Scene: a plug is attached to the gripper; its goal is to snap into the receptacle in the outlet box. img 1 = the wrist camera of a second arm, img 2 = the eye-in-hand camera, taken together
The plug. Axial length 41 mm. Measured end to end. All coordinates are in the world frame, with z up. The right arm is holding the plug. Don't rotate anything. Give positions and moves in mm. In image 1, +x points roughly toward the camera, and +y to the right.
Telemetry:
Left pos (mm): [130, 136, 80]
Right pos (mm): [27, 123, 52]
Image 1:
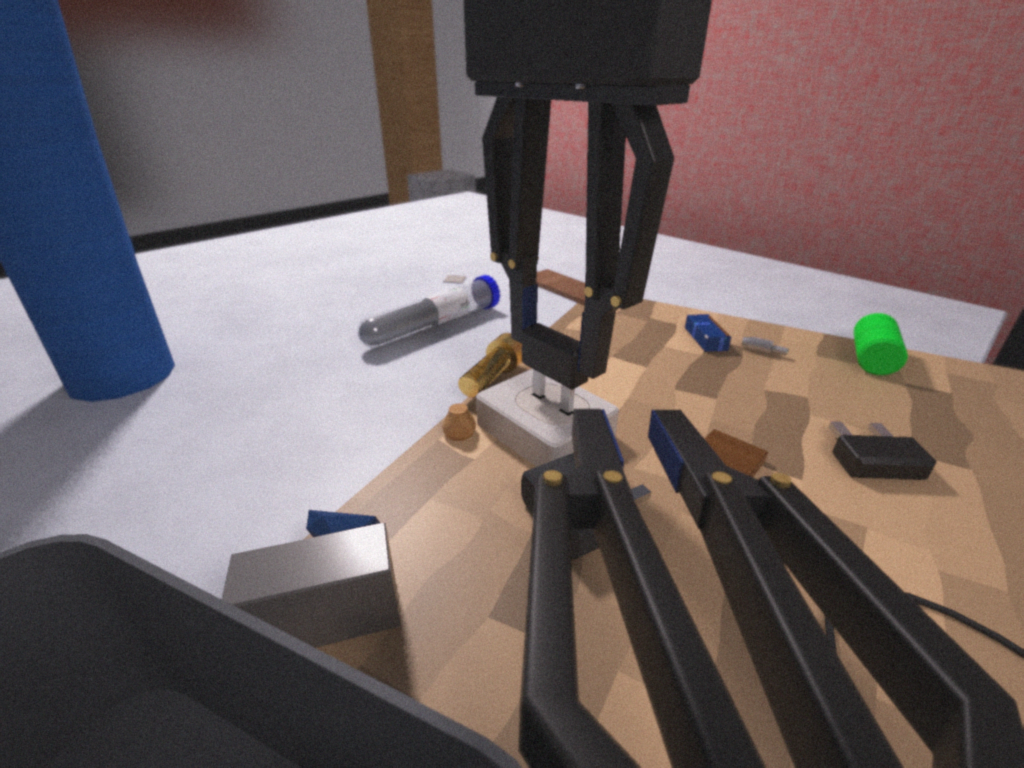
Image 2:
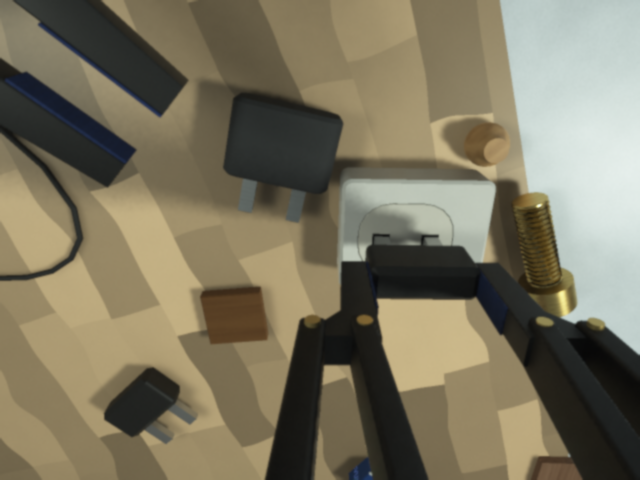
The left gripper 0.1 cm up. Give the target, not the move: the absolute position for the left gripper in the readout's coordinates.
[130, 136, 81]
